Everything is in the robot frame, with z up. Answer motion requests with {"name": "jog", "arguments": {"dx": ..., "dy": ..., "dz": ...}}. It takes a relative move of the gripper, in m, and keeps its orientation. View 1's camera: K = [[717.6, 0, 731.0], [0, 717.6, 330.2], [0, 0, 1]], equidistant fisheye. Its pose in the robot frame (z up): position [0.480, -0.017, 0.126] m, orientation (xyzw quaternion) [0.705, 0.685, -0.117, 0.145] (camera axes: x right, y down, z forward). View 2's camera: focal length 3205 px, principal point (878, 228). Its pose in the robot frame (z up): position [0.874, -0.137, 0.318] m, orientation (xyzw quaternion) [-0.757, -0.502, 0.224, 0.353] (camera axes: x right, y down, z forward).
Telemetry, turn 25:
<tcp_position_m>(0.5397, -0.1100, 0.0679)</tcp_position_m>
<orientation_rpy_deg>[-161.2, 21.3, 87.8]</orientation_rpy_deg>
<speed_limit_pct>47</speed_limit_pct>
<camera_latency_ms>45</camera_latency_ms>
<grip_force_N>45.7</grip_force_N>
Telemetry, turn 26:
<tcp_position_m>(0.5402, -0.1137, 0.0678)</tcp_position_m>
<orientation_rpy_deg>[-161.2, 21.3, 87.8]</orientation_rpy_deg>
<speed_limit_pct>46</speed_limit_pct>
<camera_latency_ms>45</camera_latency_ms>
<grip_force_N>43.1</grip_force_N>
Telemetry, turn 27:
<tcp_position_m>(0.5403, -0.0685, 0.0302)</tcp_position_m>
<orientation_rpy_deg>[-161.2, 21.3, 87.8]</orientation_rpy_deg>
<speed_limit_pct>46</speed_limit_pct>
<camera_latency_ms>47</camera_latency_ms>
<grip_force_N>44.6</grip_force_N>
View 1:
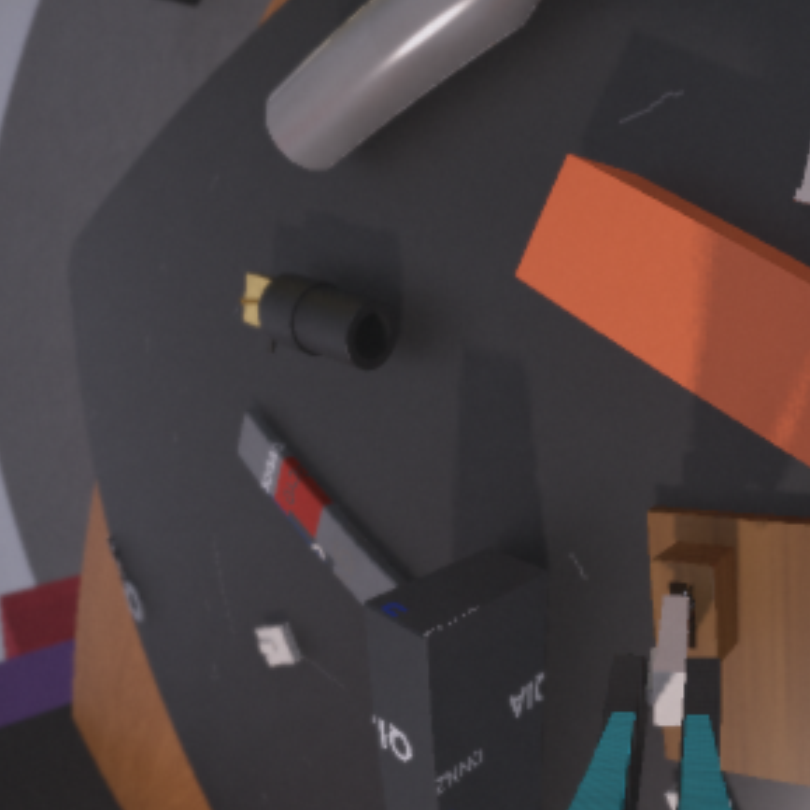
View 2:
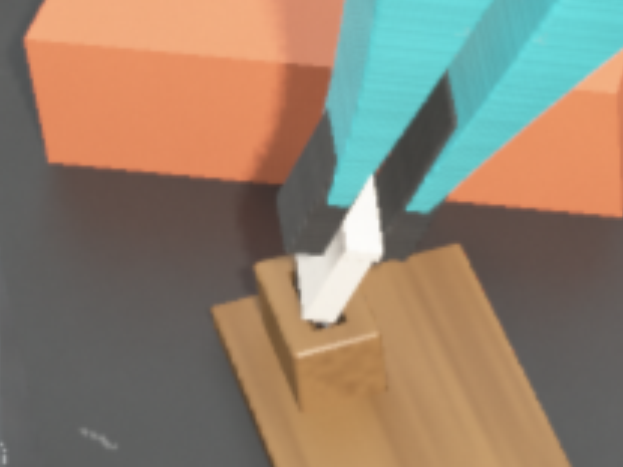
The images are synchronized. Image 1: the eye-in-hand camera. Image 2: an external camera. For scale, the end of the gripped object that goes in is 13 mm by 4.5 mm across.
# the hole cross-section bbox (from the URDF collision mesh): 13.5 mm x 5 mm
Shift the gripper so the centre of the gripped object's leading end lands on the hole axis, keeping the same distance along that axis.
{"name": "jog", "arguments": {"dx": 0.0001, "dy": 0.0001, "dz": 0.0000}}

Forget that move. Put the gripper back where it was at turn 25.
{"name": "jog", "arguments": {"dx": -0.0006, "dy": -0.0415, "dz": 0.0377}}
